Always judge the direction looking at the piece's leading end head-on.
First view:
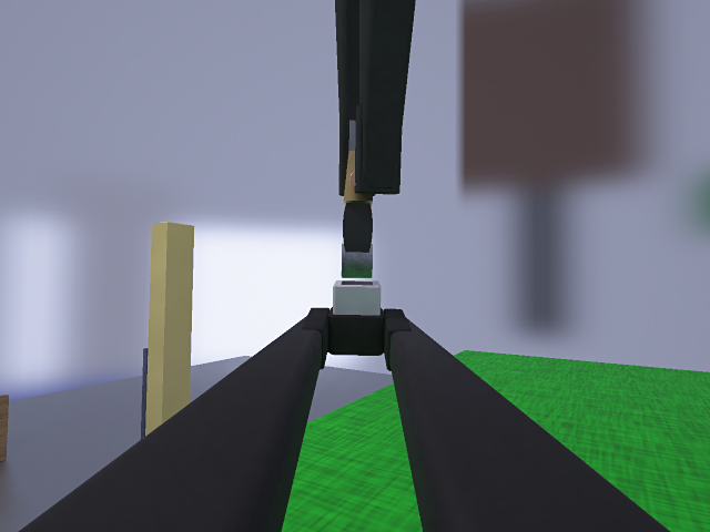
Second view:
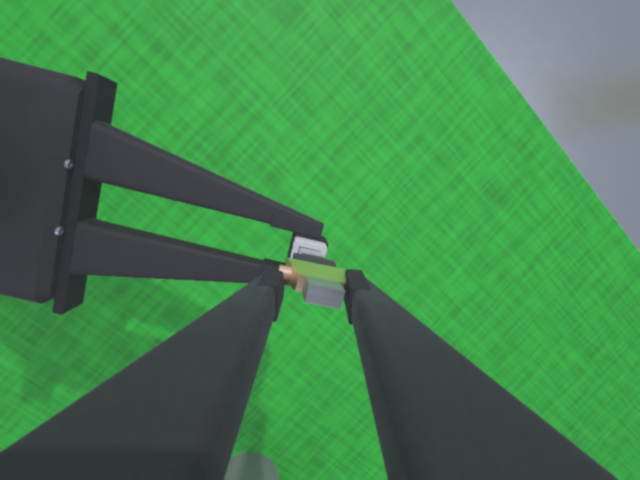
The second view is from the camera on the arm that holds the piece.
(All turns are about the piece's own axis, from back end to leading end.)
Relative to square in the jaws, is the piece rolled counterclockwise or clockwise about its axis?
counterclockwise

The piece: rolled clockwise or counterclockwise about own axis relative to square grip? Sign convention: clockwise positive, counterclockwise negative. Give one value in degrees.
-11
